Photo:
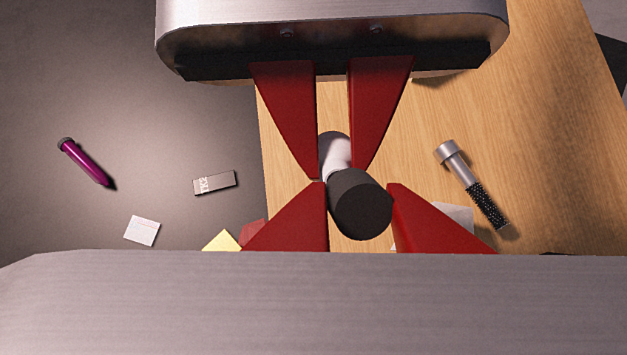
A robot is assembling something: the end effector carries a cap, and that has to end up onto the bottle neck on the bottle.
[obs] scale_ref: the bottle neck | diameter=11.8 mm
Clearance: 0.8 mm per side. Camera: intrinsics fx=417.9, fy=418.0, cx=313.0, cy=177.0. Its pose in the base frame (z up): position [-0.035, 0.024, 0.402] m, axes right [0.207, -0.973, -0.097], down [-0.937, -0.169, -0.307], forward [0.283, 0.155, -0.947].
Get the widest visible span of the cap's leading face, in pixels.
55 px
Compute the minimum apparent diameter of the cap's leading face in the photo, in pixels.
50 px
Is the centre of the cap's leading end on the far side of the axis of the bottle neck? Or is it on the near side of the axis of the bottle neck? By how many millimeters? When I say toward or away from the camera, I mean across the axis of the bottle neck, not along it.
near side, 5 mm
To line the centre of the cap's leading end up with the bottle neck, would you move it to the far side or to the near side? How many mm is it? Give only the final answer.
far side, 5 mm
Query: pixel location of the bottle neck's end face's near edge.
[335, 168]
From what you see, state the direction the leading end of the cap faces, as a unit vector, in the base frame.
[0.51, 0.36, -0.78]
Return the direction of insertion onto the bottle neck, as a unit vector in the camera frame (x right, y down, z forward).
[-0.02, -0.29, 0.96]
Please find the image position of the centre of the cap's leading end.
[349, 193]
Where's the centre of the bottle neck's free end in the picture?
[339, 182]
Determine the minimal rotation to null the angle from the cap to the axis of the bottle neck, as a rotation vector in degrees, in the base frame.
[-7, -1, -5]
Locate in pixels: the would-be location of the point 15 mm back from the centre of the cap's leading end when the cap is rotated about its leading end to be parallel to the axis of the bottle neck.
[355, 211]
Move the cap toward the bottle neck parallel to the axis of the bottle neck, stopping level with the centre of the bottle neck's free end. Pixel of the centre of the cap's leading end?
[341, 167]
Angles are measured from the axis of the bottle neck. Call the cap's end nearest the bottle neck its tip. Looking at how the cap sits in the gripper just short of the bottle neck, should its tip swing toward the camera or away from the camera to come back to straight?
Its tip should swing 3° away from the camera.
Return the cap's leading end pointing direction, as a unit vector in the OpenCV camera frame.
[-0.17, -0.29, 0.94]
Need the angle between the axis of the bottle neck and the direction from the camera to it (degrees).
18°
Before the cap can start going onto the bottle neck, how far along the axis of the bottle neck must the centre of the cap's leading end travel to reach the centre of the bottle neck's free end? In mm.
29 mm
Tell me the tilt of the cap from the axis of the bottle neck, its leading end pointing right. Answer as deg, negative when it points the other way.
-8
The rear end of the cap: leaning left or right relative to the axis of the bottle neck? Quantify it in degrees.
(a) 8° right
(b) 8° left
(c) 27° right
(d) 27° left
a
